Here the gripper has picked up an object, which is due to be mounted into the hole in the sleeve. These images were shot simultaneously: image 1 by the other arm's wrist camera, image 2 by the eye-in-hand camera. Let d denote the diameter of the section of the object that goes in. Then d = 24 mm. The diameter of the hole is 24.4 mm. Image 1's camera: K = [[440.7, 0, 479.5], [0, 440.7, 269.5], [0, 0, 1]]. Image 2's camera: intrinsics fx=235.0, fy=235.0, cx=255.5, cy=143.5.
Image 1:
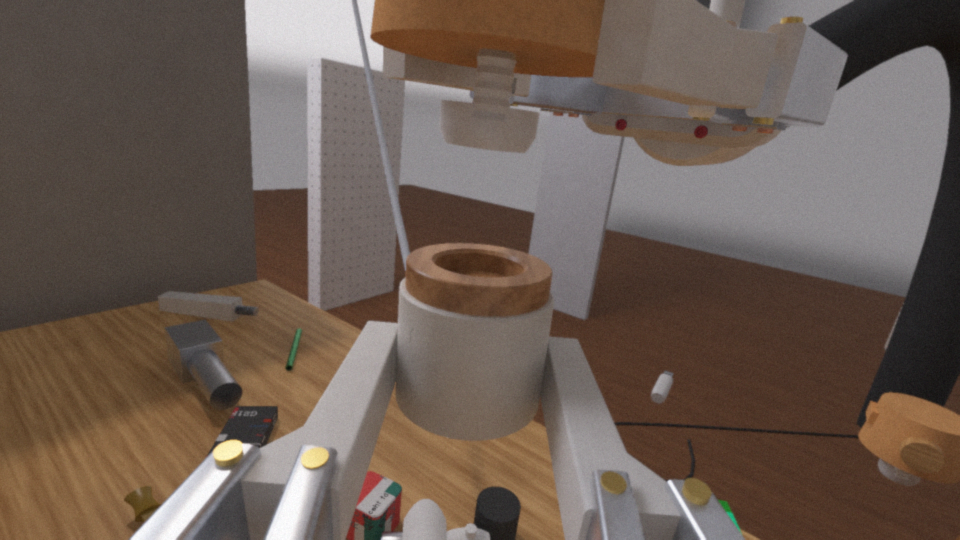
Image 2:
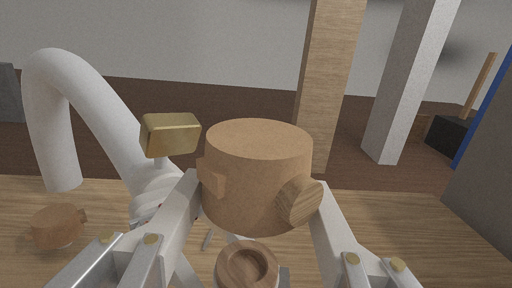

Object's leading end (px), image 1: (485, 146)
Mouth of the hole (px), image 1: (479, 261)
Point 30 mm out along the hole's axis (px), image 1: (490, 148)
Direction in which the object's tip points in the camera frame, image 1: [-0.12, 0.94, 0.32]
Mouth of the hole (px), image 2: (247, 263)
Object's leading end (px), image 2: (252, 225)
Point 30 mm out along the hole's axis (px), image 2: (252, 227)
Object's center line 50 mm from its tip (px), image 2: (258, 148)
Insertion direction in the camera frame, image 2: [-0.11, 0.91, 0.41]
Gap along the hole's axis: 30.3 mm
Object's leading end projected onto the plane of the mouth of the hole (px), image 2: (247, 261)
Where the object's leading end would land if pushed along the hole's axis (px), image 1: (475, 262)
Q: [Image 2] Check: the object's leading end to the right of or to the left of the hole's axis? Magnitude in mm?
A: 0.0 mm
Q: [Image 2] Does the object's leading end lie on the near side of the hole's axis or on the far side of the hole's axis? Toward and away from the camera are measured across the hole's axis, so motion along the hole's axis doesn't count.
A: Far side
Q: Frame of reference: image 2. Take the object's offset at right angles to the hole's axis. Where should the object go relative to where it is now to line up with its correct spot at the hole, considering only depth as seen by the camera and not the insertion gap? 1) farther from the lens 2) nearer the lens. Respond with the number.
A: 2
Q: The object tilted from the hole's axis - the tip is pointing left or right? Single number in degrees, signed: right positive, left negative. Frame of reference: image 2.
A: 2
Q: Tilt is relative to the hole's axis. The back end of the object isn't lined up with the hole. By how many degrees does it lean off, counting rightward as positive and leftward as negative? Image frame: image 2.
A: -2°
